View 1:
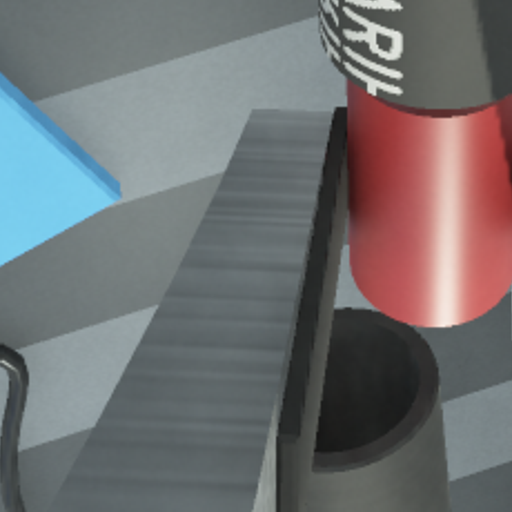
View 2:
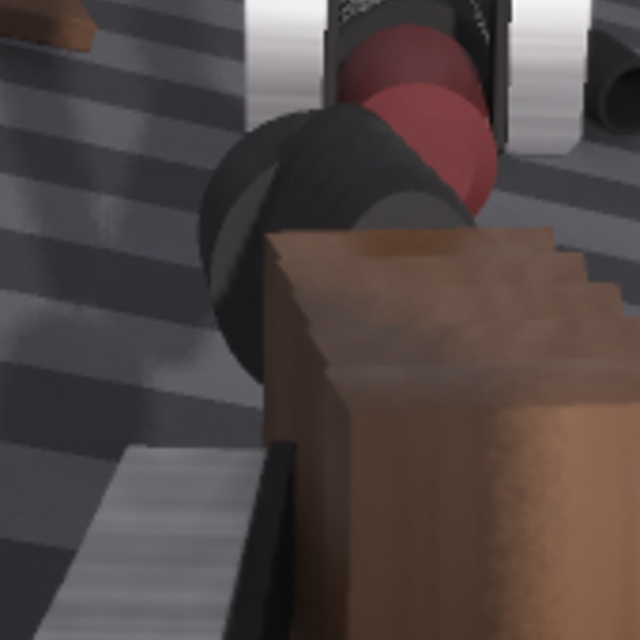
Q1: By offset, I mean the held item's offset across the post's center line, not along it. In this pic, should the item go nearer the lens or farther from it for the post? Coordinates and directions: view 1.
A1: Nearer
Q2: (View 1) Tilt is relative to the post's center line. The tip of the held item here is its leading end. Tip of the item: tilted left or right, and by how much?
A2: Left by 5°
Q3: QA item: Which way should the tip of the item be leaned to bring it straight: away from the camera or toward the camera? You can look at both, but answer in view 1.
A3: The tip should be leaned 9° toward the camera.
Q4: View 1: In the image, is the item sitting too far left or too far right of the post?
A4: Left
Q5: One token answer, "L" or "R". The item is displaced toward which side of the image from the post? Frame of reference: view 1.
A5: L
